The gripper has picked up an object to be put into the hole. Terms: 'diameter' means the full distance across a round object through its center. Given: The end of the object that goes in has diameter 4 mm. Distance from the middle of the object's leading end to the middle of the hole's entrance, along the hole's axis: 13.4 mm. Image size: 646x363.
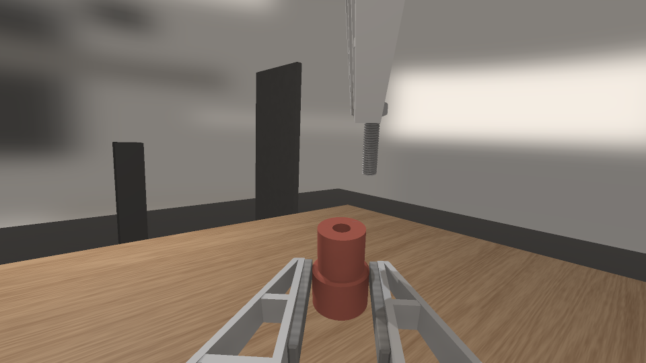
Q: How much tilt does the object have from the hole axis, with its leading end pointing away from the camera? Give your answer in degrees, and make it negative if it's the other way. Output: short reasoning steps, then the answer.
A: Leading end at (369, 173)
10 mm back along its center line: (371, 136)
If it were straight, that would be at (371, 136)
The difference has a component of 0.5 px toward the camera
At about 0.76 px/mm, that's 0.5 / 0.76 = 0.7 mm
Its tail end leans asin(0.7 / 10) = 4° that way, so its leading end points away from the camera
Answer: +4
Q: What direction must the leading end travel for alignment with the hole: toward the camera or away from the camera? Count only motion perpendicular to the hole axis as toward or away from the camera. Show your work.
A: Leading end at (369, 173), hole at (341, 227)
Gap along the axis ≈ 13.4 mm
Pushed straight in, it lands at (366, 218)
Its miss has a component of 10.7 px away from the camera
Scale that way ≈ 1.69 px/mm
Offset = 10.7 / 1.69 = 6.3 mm
Answer: toward
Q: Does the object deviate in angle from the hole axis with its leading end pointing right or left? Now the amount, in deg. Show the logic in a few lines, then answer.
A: Leading end at (369, 173)
10 mm back along its center line: (371, 136)
If it were straight, that would be at (371, 136)
The difference has a component of 0.0 px left
At about 3.95 px/mm, that's 0.0 / 3.95 = 0.0 mm
Its tail end leans asin(0.0 / 10) = 0° that way
Answer: 0 deg
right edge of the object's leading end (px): (376, 173)
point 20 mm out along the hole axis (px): (343, 154)
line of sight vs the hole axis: 62 deg
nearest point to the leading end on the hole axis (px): (342, 180)
